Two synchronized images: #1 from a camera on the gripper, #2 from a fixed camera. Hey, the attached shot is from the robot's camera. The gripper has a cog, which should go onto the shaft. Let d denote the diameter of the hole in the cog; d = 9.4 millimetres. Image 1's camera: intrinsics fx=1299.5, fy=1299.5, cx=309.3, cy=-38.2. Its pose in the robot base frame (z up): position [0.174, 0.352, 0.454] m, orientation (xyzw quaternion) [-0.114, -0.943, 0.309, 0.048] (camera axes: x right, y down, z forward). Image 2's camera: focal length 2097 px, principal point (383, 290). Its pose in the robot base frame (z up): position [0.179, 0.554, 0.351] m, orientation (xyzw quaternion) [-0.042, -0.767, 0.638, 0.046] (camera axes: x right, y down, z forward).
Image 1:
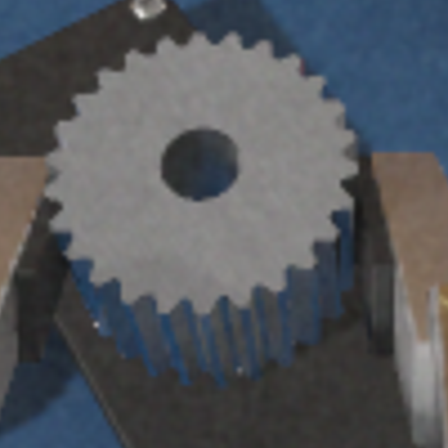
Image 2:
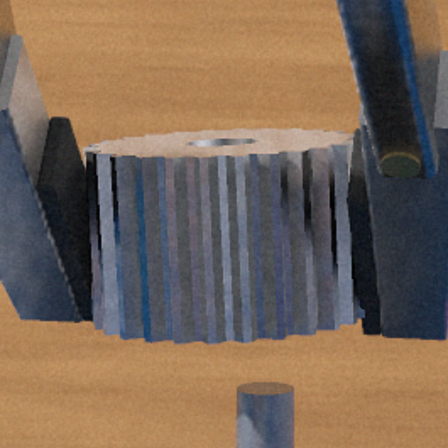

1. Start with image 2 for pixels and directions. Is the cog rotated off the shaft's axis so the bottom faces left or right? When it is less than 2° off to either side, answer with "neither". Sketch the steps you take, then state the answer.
Bottom at (231, 317)
20 mm back along its center line: (224, 166)
If it were straight, that would be at (231, 167)
The difference has a component of 7.6 px left
At about 7.67 px/mm, that's 7.6 / 7.67 = 1.0 mm
Its upper end leans asin(1.0 / 20) = 3° that way, so its bottom points right
So: Right
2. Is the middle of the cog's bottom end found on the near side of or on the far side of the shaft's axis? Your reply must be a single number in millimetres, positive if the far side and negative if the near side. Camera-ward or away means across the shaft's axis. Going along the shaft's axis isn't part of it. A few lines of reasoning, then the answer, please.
Image 2: bottom at (231, 317), shaft at (265, 388)
Image 1: bottom at (218, 248), shaft at (246, 229)
Let g be the gap along the axis, d the offset away from image 2's camera, and s the offset to the right in image 2
s ≈ -4.7 mm
In image 2 it looks 9.4 mm out along the axis: 0.97 g + 0.23 d = 9.4
In image 1 it looks -2.2 mm out along the axis: 0.42 g + 0.9 d + 0.11 s = -2.2
Solving: g = 11.4 mm, d = -7.2 mm
So: -7.2
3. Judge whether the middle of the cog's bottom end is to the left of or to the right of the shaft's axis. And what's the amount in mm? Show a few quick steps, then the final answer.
Bottom at (231, 317), shaft at (265, 388)
Gap along the axis ≈ 11.3 mm
Pushed straight on, it lands at (230, 400)
Its miss has a component of 34.5 px left
Scale that way ≈ 7.41 px/mm
Offset = 34.5 / 7.41 = 4.7 mm
So: 4.7 mm left
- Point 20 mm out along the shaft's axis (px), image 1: (243, 162)
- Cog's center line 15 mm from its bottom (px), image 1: (207, 195)
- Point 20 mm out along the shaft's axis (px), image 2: (266, 243)
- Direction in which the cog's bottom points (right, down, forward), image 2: [0.03, 0.98, 0.17]
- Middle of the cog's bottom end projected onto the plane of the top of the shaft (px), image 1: (221, 282)
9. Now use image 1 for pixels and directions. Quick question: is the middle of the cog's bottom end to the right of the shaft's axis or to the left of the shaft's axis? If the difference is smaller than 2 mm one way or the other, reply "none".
Left
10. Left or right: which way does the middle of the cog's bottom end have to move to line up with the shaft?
Right
